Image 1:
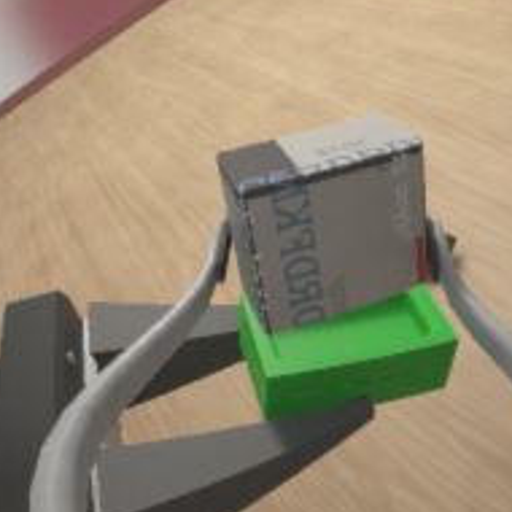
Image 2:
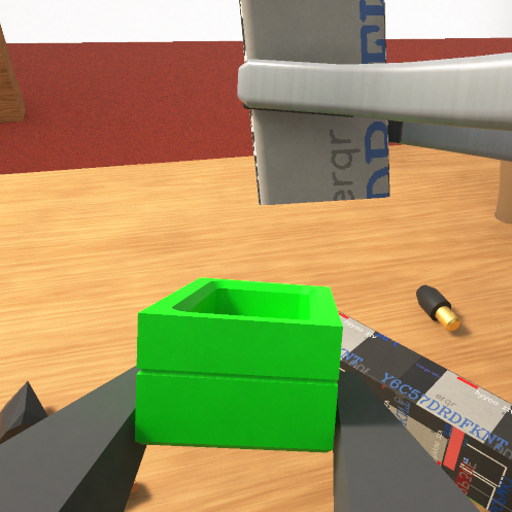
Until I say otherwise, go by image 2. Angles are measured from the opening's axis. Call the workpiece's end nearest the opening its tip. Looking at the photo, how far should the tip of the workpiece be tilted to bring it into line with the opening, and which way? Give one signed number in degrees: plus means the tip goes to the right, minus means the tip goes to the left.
-8°
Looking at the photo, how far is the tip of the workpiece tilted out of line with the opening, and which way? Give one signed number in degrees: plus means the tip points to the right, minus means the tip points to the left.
8°
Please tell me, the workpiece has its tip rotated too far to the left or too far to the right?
Too far to the right.
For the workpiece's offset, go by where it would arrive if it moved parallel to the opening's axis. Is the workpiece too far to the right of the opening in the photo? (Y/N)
Y
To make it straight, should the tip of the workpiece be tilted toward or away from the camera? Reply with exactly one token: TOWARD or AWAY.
TOWARD
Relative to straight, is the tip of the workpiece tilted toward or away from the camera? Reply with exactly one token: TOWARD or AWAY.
AWAY
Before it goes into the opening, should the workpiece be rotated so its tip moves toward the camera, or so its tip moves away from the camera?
It should be rotated so its tip moves toward the camera.
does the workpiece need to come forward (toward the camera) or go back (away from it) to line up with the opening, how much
back, 11 mm
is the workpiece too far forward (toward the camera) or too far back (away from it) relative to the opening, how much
too far forward, 11 mm
